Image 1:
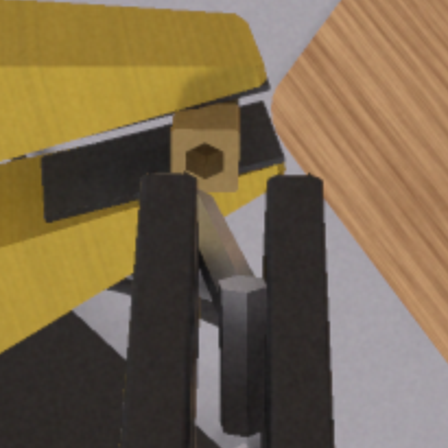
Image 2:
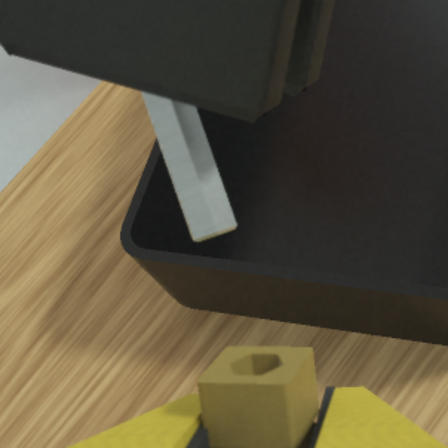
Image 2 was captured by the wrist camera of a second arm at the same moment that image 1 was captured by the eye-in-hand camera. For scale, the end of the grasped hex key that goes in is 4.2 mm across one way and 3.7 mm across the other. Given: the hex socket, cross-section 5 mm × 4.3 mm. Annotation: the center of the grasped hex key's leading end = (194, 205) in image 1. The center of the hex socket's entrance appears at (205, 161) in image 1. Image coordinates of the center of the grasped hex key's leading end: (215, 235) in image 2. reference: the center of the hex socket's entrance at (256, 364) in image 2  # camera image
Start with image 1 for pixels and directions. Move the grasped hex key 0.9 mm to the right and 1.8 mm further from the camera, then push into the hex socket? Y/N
No. Tilt the grasped hex key's rear end 8.5 degrees to the left and 17.7 degrees further from the camera, pivoting on its tip. Then make that move, and push it straight in.
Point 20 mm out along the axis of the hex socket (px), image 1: (199, 265)
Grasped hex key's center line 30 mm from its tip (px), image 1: (242, 306)
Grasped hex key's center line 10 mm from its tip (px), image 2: (176, 122)
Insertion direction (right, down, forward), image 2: [0.07, 0.96, 0.26]
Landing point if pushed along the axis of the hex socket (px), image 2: (232, 367)
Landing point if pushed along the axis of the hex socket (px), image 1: (198, 146)
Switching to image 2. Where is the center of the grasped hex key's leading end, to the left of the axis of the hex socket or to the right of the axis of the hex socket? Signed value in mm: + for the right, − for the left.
-2.0
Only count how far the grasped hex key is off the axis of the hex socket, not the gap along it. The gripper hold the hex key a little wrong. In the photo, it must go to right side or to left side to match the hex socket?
Right side
